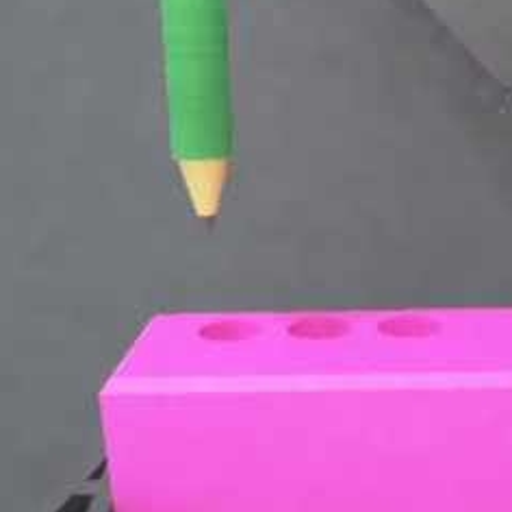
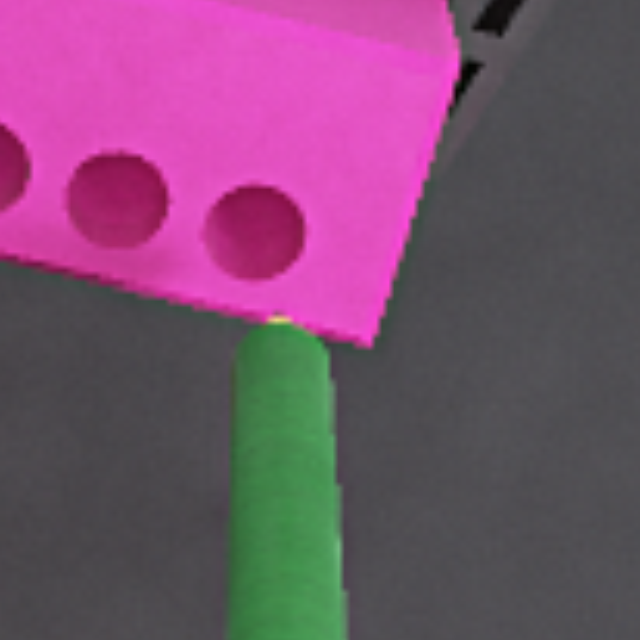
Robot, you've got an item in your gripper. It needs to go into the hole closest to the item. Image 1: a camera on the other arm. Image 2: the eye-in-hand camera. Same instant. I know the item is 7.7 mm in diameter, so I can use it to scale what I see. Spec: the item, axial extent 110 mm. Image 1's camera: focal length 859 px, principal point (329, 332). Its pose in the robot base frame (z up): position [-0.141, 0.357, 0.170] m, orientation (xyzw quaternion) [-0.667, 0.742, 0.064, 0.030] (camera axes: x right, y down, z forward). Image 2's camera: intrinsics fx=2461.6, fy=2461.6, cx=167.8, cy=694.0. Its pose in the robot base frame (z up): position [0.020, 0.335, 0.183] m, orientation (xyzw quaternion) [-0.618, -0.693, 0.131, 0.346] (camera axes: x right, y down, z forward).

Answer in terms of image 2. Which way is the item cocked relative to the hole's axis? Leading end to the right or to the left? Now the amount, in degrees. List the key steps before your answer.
Leading end at (279, 316)
30 mm back along its center line: (283, 493)
If it were straight, that would be at (288, 492)
The difference has a component of 5.5 px to the left
At about 14.2 px/mm, that's 5.5 / 14.2 = 0.4 mm
Its tail end leans asin(0.4 / 30) = 1° that way, so its leading end points to the right
Answer: right, 1 degree
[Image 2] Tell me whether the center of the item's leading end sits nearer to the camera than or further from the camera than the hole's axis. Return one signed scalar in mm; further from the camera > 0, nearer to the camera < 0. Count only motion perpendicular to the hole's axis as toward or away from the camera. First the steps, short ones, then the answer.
Image 2: leading end at (279, 316), hole at (254, 233)
Image 1: leading end at (207, 232), hole at (230, 330)
Let g be the gap along the axis, d the offset away from image 2's camera, and s the offset to the right in image 2
s ≈ 1.7 mm
In image 2 it looks 6.6 mm out along the axis: 0.38 g + 0.93 d - 0.01 s = 6.6
In image 1 it looks 13.0 mm out along the axis: 0.95 g + 0.31 d - 0.05 s = 13.0
Solving: g = 13.2 mm, d = 1.7 mm
Answer: +1.7
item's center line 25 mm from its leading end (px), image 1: (195, 28)
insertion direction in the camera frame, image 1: [0.03, 0.94, 0.33]
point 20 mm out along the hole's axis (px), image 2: (258, 332)
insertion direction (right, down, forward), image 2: [0.02, -0.54, 0.84]
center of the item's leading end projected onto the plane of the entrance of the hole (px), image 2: (276, 252)
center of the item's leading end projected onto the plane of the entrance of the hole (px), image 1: (215, 327)
